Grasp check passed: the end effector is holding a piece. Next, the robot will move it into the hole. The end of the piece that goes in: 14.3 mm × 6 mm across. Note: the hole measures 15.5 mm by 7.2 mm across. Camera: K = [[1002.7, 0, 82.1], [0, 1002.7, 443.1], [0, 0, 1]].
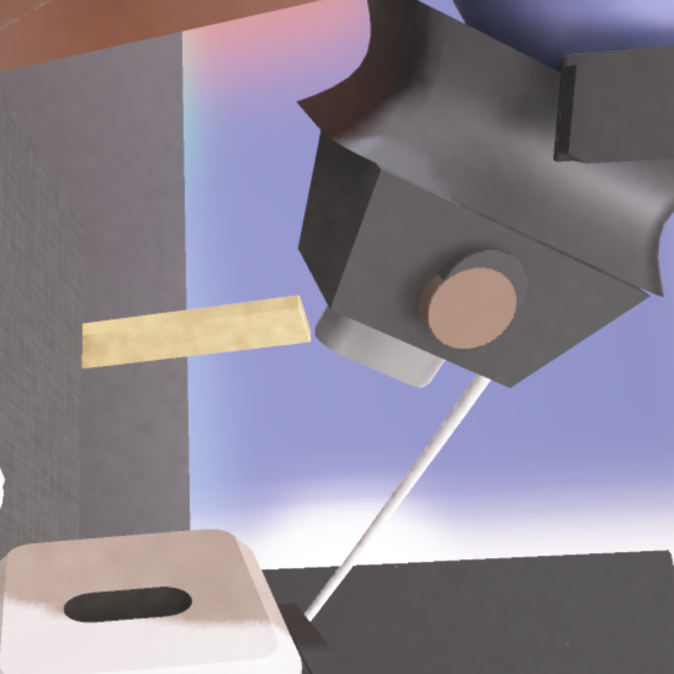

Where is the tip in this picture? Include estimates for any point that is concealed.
[369, 359]

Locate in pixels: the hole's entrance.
[127, 604]

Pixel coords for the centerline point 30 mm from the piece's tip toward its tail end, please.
[537, 96]

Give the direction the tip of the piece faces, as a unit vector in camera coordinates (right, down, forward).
[-0.40, 0.79, 0.46]

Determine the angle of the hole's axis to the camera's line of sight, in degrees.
60°

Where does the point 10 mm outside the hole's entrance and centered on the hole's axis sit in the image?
[122, 528]

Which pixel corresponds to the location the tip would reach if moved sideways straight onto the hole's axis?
[112, 376]

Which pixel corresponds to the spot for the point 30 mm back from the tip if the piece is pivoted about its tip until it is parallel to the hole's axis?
[377, 64]

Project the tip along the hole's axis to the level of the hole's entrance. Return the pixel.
[363, 590]

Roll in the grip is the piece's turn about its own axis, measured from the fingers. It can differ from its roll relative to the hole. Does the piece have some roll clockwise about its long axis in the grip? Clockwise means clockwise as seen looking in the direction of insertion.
no

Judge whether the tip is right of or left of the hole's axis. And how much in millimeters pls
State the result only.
right, 27.7 mm

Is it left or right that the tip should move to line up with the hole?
left

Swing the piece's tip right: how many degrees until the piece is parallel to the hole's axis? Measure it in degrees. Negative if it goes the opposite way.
29

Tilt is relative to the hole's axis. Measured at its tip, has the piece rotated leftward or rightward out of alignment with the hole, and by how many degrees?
Leftward, 29°

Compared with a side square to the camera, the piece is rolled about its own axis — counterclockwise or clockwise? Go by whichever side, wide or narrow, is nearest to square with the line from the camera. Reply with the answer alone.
counterclockwise

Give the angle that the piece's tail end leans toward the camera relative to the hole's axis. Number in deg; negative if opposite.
5

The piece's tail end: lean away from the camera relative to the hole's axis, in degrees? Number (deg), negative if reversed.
-5

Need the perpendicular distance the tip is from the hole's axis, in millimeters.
28.0 mm
